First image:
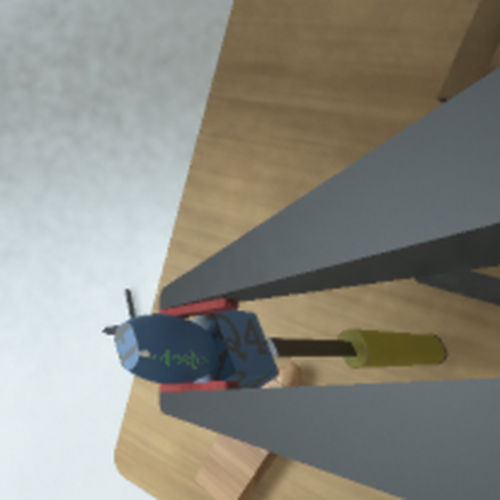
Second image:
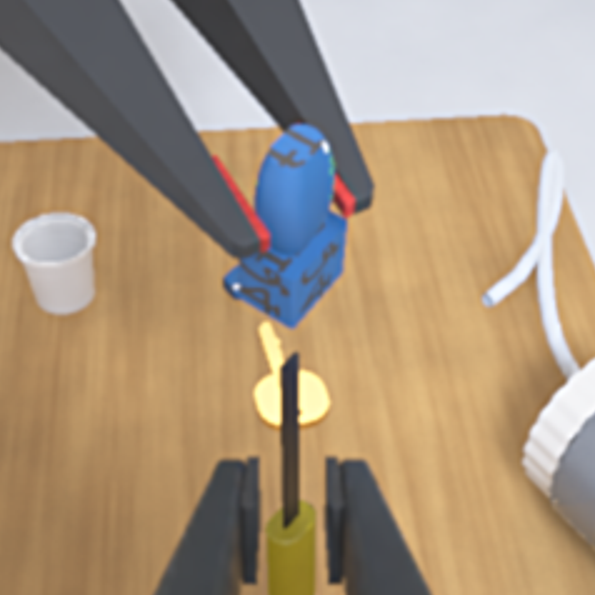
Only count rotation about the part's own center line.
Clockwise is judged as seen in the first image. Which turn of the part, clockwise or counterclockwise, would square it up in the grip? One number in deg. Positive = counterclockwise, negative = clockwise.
-26
